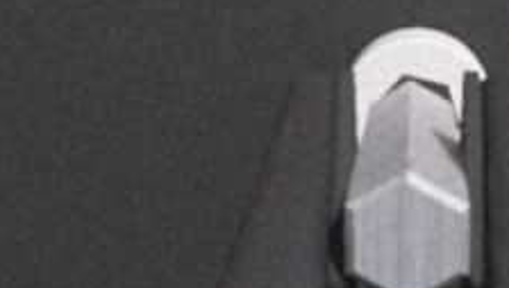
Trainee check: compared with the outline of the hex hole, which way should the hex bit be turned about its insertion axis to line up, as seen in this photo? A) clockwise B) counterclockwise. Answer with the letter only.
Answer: B

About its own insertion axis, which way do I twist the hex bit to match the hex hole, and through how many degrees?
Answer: Counterclockwise, through 16 degrees.
